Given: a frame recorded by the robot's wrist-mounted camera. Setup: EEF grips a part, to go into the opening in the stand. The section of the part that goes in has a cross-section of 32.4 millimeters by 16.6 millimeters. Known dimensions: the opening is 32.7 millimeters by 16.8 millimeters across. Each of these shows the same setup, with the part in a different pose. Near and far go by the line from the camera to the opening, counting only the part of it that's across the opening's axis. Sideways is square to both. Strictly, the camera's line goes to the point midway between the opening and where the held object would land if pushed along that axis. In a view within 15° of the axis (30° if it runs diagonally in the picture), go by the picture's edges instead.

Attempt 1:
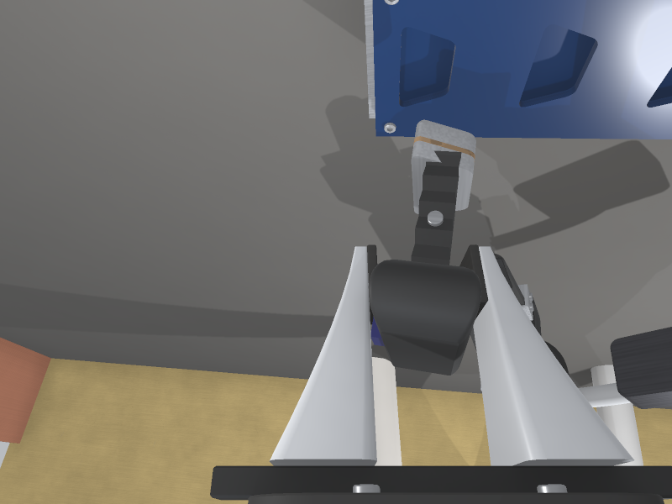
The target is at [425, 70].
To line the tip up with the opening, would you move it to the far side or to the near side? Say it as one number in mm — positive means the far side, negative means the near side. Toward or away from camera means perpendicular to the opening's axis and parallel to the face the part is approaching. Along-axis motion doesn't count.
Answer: -4.5

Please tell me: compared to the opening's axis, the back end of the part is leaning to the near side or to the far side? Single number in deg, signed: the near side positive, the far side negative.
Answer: -3.2

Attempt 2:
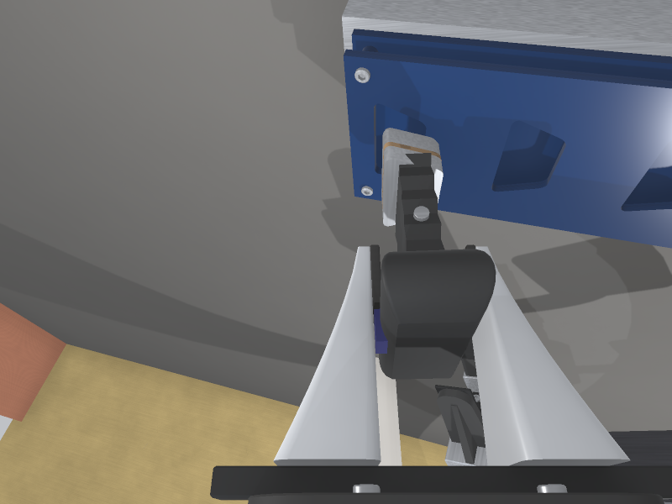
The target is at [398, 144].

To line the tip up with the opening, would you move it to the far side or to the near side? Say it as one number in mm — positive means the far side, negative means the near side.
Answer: 4.3

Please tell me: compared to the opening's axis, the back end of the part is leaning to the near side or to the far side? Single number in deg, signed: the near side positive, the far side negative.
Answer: 1.7

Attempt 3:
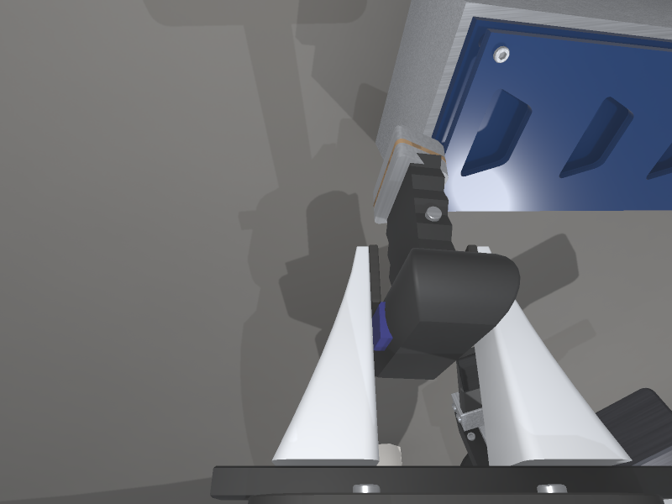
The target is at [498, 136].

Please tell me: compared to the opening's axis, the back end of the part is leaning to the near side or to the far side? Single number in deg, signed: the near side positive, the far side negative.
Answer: -4.0

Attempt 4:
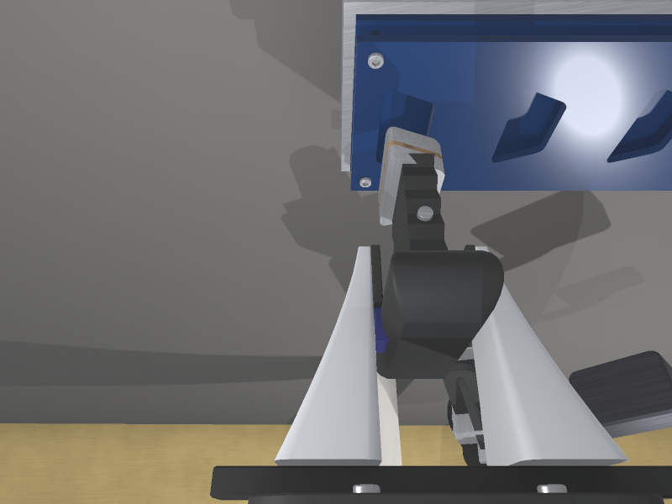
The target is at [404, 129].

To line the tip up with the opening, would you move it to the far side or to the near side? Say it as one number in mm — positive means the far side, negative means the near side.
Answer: 0.0

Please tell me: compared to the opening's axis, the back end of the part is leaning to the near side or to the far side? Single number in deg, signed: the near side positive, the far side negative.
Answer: 0.0
